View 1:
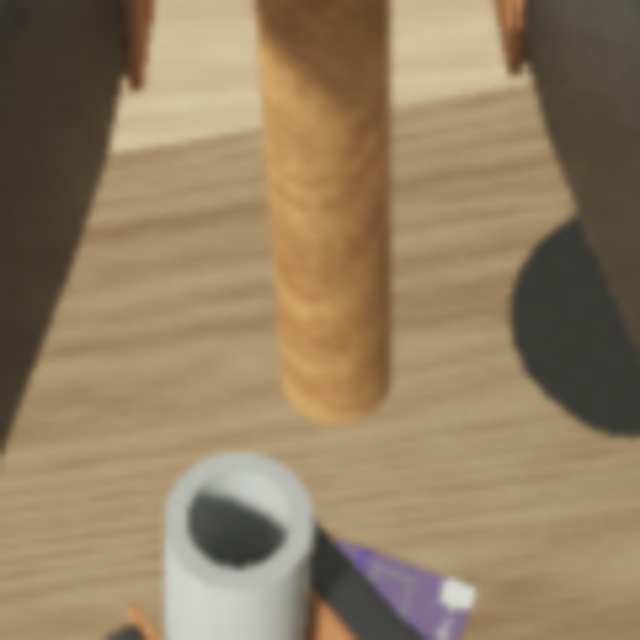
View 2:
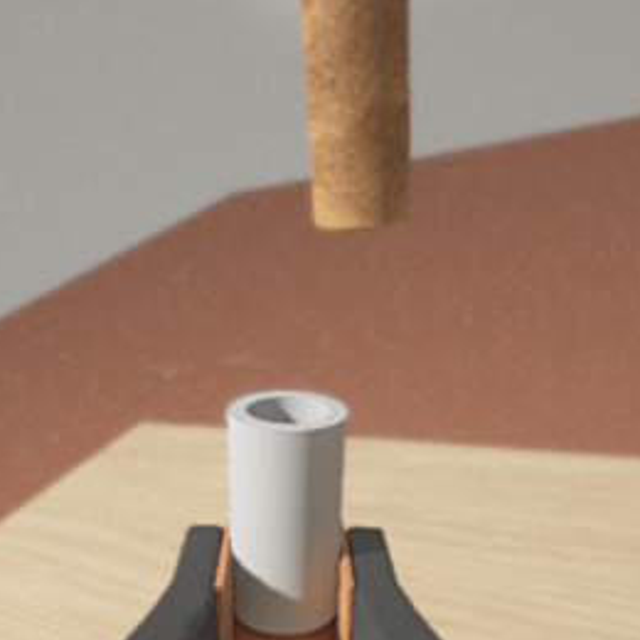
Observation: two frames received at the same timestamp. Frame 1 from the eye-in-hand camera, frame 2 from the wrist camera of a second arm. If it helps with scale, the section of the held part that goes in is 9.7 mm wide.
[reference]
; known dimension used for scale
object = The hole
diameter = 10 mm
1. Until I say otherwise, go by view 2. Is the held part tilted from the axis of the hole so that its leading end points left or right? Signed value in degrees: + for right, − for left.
6
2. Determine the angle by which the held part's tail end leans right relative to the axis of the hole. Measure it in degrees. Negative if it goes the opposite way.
-6
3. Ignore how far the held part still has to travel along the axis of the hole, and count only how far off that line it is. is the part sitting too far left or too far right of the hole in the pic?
too far right
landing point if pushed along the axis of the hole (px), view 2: (352,422)
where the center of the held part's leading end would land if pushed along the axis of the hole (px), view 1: (326,509)
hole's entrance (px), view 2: (287,409)
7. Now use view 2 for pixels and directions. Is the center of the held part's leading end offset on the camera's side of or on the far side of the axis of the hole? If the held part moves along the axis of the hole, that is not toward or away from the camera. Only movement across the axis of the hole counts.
camera's side
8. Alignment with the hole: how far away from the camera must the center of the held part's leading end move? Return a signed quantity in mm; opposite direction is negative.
4
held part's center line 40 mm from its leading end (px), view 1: (326,85)
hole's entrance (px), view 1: (238,519)
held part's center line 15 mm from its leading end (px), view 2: (356,50)
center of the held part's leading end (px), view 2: (363,224)
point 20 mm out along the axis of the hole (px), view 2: (290,227)
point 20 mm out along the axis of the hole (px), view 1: (242,393)
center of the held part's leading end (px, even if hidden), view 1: (337,377)
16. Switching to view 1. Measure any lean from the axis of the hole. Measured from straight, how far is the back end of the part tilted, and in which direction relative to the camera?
4°, toward the camera
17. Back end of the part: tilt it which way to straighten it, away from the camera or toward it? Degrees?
Away from the camera, 4°
